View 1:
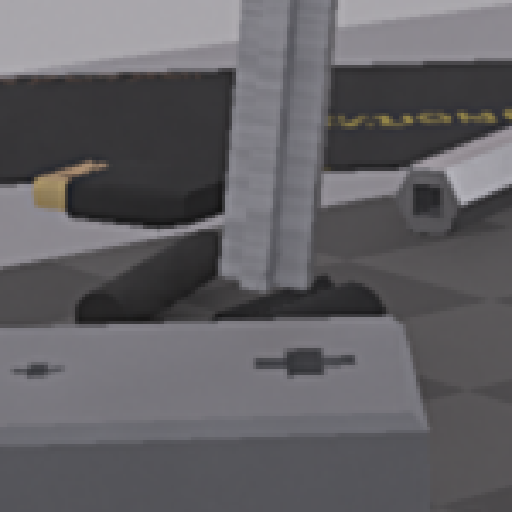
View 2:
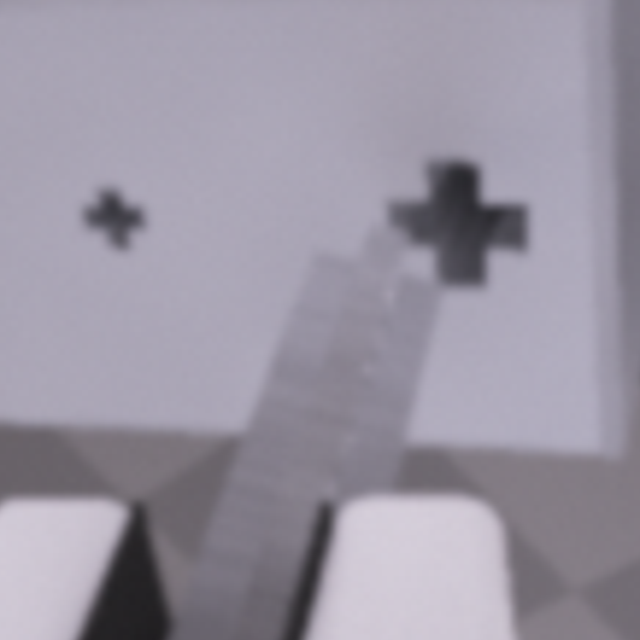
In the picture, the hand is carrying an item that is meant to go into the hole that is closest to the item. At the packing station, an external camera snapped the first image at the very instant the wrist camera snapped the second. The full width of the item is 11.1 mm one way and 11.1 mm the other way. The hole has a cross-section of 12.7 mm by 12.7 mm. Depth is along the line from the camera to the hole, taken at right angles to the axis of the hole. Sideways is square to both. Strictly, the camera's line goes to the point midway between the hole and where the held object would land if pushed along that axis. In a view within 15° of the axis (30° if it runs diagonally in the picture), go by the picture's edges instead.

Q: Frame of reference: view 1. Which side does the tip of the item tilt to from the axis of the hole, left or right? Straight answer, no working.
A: Left

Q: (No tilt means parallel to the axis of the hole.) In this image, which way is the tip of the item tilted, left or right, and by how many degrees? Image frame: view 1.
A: Left, 6 degrees

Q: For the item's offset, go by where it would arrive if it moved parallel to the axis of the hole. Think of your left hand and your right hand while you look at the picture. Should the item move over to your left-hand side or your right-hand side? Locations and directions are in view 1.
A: It should move over to the right-hand side.

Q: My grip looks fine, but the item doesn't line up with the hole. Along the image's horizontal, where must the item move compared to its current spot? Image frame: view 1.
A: To the right of it.

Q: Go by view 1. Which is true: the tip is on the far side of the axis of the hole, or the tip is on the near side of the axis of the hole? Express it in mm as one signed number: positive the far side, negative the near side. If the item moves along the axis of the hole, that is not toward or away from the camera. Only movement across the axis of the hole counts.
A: -0.1

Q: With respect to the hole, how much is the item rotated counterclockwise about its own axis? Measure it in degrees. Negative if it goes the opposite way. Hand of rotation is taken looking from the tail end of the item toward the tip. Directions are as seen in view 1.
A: -18

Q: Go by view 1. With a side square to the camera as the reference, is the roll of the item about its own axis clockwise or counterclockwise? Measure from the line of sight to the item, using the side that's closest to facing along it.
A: Clockwise
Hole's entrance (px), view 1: (304, 362)
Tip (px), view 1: (266, 280)
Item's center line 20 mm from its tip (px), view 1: (279, 122)
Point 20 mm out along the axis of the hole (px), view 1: (300, 205)
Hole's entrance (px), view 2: (457, 225)
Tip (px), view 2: (376, 283)
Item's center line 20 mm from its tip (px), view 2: (333, 415)
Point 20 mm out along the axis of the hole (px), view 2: (399, 342)
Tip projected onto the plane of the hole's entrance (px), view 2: (408, 224)
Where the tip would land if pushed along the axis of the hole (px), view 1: (268, 363)

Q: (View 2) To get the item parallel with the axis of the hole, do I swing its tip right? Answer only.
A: Yes

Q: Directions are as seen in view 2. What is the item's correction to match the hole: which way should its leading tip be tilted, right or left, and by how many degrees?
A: Right, 5 degrees
